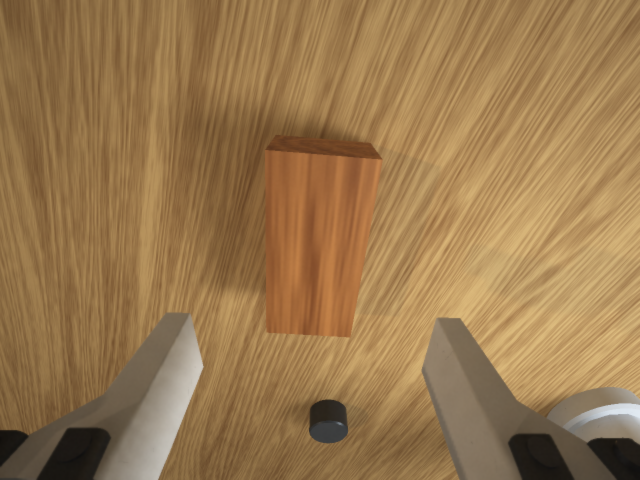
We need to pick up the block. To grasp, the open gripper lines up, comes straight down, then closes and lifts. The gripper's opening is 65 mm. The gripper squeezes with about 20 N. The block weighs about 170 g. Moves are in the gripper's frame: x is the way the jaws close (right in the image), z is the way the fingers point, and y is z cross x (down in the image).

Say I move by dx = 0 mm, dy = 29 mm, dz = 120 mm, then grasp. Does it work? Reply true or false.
true

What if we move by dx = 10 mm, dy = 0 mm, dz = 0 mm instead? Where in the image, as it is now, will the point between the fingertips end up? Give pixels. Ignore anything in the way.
(348, 344)

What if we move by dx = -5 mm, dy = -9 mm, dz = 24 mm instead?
(300, 268)

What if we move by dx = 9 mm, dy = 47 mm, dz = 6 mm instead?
(337, 422)

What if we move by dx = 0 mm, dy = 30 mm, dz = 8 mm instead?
(311, 385)
